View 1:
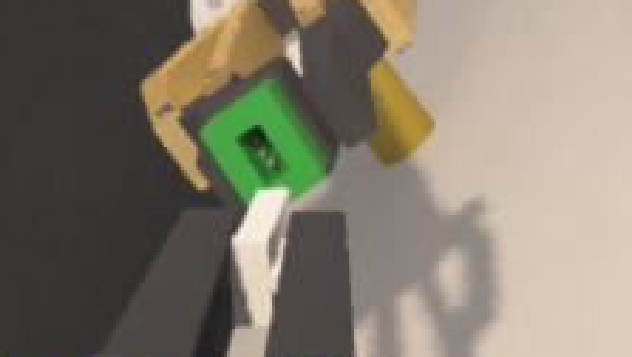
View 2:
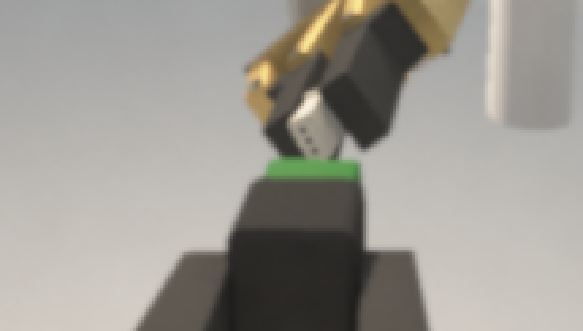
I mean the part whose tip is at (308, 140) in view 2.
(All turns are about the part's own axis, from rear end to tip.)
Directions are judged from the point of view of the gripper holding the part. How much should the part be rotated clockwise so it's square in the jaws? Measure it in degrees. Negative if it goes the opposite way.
+6
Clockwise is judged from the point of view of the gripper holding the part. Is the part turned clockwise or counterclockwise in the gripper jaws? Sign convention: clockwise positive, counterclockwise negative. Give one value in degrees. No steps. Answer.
-6
